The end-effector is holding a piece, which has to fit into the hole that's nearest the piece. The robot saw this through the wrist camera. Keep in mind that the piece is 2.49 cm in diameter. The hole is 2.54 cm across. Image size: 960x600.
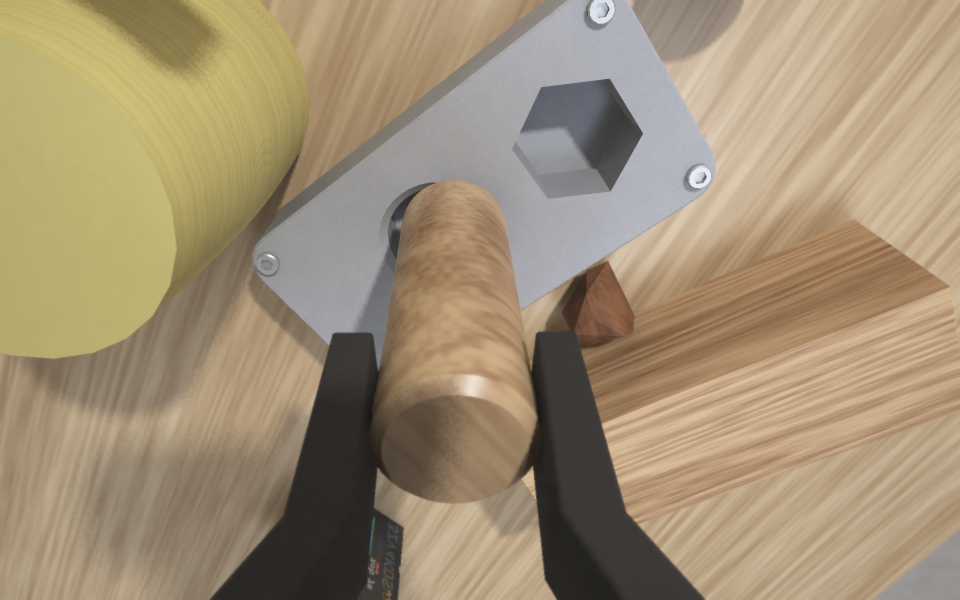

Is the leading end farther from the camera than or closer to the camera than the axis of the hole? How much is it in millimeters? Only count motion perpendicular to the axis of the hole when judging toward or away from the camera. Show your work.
Leading end at (454, 225), hole at (438, 239)
Gap along the axis ≈ 1.9 mm
Pushed straight in, it lands at (454, 222)
Its miss has a component of 16.8 px closer to the camera
Scale that way ≈ 3.75 px/mm
Offset = 16.8 / 3.75 = 4.5 mm
Answer: 4.5 mm closer
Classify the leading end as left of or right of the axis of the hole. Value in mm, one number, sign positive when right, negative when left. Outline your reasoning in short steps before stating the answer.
Leading end at (454, 225), hole at (438, 239)
Gap along the axis ≈ 1.9 mm
Pushed straight in, it lands at (454, 222)
Its miss has a component of 15.2 px right
Scale that way ≈ 4.06 px/mm
Offset = 15.2 / 4.06 = 3.7 mm
Answer: 3.7
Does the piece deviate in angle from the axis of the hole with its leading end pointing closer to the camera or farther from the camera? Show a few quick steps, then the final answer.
If it were straight, the piece would be seen about 23° from end-on
It's seen about 24° from end-on
Its tail end leans 24 - 23 = 1° farther from the camera, so its leading end points closer to the camera
Answer: closer
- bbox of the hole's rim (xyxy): [387, 190, 489, 284]
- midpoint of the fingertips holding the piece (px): (454, 374)
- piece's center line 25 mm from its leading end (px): (454, 275)
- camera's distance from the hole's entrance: 16.1 cm
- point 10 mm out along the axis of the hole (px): (437, 256)
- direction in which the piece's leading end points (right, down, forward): [-0.02, -0.52, 0.85]
